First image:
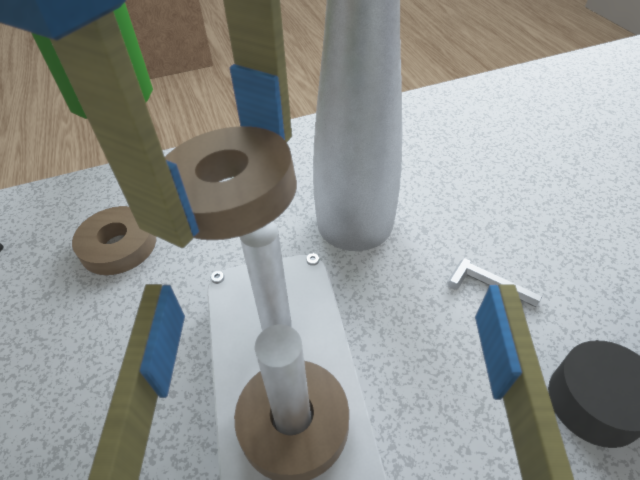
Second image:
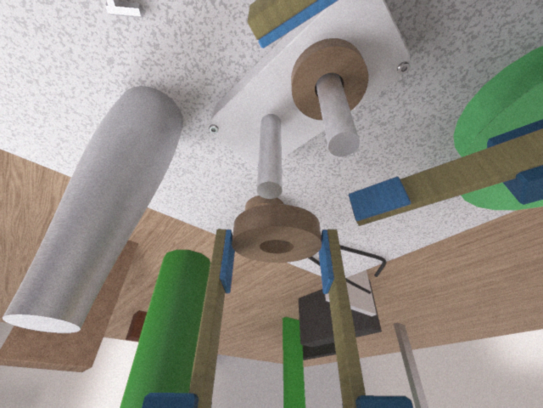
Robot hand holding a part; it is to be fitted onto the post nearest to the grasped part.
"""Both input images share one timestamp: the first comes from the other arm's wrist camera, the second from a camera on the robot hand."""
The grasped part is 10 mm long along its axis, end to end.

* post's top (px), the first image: x=258, y=232
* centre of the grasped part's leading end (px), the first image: x=231, y=193
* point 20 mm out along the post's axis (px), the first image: x=250, y=188
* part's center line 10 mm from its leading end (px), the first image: x=222, y=166
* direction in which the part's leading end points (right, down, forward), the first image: [0.13, 0.70, 0.70]
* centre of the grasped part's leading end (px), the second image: x=276, y=226
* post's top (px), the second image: x=269, y=190
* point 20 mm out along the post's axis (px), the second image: x=268, y=222
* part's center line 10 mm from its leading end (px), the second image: x=276, y=246
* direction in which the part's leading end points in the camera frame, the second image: [0.02, -0.84, 0.54]
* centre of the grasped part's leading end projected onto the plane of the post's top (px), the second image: x=276, y=196
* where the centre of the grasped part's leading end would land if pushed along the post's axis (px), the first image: x=241, y=234
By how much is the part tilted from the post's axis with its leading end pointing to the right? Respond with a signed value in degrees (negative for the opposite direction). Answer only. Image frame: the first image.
4
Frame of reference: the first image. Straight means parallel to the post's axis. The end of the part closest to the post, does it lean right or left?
It leans right.
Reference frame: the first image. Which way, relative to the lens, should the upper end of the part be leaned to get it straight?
Toward the lens
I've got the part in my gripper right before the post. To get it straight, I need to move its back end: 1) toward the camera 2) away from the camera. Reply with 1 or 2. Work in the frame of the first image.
1
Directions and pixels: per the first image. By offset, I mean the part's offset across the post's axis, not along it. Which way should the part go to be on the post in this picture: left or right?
right
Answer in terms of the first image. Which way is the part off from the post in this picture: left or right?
left
